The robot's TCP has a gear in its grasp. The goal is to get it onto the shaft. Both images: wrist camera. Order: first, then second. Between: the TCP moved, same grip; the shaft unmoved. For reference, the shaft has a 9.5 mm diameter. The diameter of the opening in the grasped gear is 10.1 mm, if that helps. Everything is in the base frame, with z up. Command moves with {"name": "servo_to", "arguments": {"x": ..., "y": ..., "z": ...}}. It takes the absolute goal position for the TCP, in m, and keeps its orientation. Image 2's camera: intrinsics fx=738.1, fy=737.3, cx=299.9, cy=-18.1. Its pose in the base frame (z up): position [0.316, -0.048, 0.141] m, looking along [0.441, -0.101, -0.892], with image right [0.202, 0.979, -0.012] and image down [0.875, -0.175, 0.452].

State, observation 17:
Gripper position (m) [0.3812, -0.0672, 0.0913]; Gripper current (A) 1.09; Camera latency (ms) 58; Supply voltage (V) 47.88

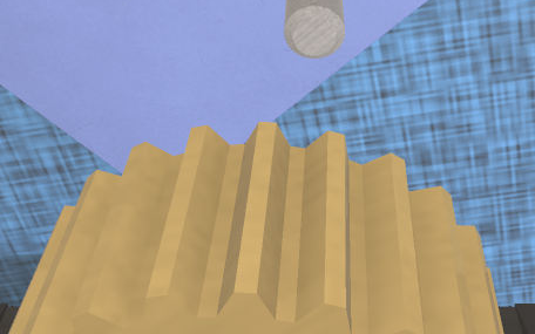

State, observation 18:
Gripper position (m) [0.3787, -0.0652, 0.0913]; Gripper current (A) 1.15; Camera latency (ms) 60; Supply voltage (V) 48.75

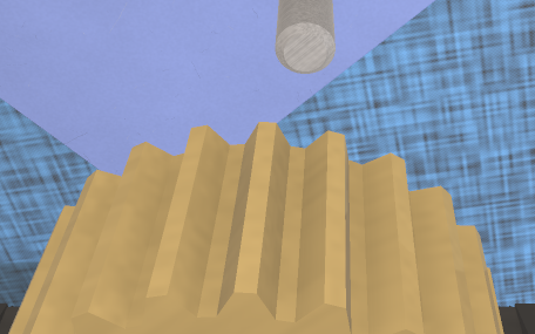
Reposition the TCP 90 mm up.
{"name": "servo_to", "arguments": {"x": 0.3787, "y": -0.0652, "z": 0.1813}}
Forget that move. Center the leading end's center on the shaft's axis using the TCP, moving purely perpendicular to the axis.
{"name": "servo_to", "arguments": {"x": 0.3779, "y": -0.0614, "z": 0.0913}}
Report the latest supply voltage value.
48.75 V
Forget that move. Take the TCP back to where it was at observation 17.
{"name": "servo_to", "arguments": {"x": 0.3812, "y": -0.0672, "z": 0.0913}}
